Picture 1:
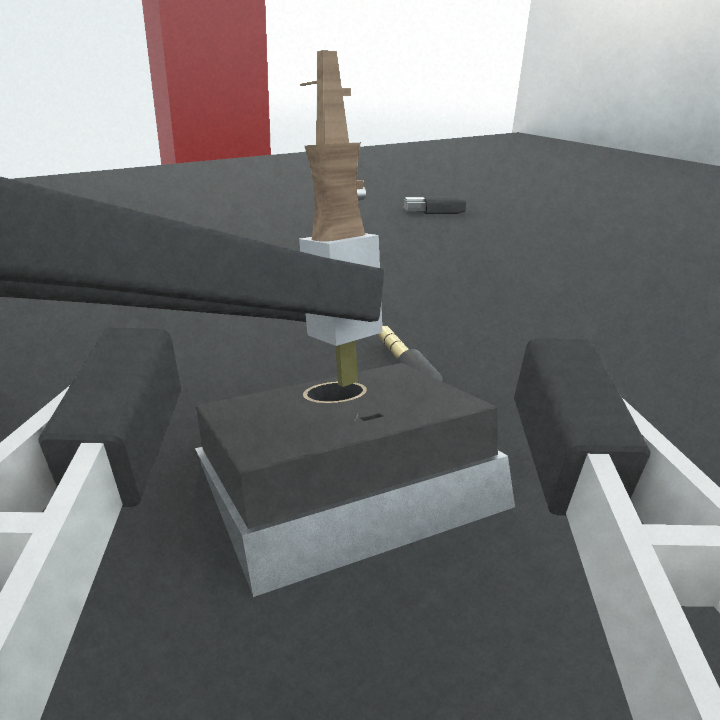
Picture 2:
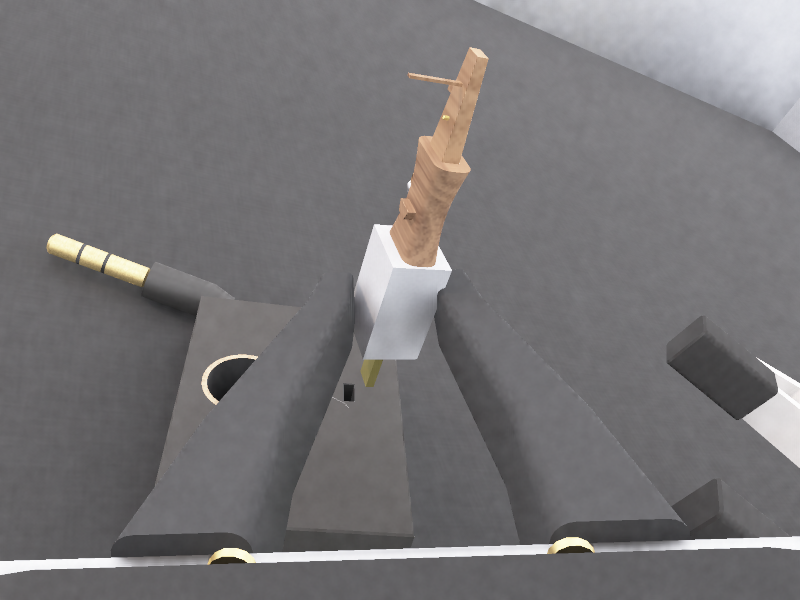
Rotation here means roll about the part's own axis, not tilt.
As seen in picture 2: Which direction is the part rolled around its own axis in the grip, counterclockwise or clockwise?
Counterclockwise

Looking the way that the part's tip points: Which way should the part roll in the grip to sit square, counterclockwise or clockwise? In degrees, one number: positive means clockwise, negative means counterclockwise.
15.3
